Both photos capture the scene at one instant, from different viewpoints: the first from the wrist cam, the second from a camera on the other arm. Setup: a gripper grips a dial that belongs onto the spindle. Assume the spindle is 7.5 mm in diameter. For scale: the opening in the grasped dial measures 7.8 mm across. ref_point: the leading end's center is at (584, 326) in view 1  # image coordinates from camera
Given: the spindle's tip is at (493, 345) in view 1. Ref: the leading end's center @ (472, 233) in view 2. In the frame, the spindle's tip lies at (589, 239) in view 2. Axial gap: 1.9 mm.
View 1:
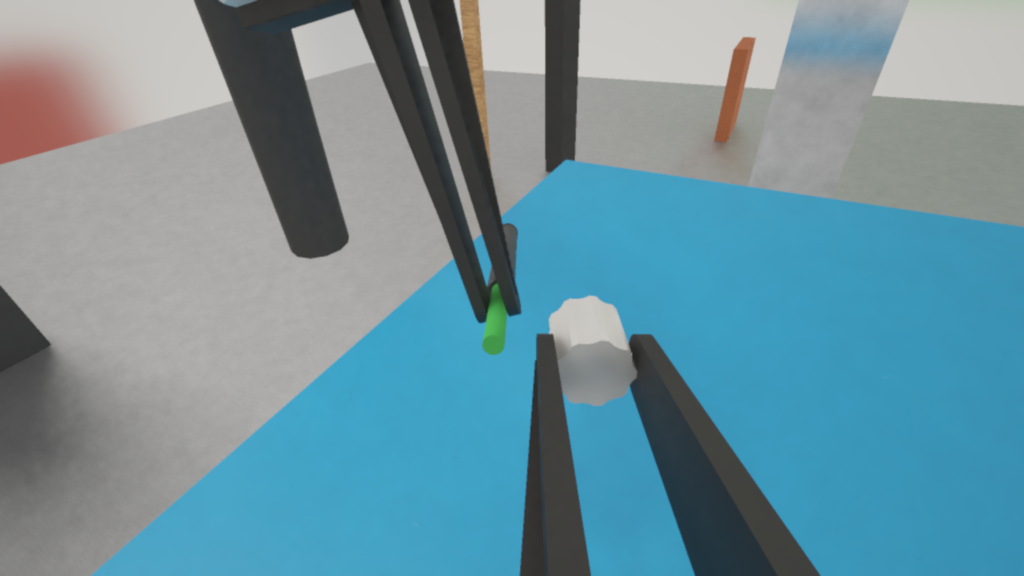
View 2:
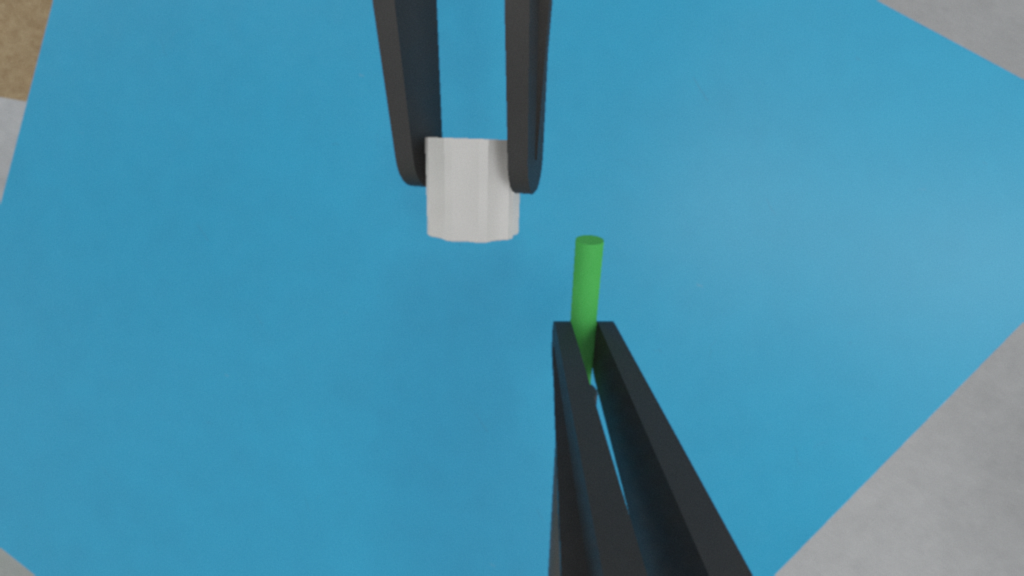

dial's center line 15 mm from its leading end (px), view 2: (473, 174)

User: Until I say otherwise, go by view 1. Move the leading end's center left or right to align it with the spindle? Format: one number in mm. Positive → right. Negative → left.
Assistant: -30
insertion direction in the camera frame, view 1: [0.02, -0.34, 0.94]
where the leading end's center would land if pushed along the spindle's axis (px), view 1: (583, 323)
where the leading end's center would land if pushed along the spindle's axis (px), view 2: (473, 240)
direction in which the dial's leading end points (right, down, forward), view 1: [0.01, -0.48, 0.88]
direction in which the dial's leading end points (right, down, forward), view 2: [-0.03, 0.96, 0.29]

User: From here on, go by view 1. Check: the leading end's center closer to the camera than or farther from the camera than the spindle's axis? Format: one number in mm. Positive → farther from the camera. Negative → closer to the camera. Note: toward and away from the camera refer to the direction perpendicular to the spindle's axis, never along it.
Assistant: -6

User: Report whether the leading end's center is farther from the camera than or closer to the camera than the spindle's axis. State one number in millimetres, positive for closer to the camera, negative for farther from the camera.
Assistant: 6
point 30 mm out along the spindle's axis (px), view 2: (599, 119)

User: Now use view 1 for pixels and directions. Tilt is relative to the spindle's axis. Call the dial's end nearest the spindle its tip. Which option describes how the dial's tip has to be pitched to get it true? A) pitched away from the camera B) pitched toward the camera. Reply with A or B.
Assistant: A
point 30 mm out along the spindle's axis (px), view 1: (486, 397)
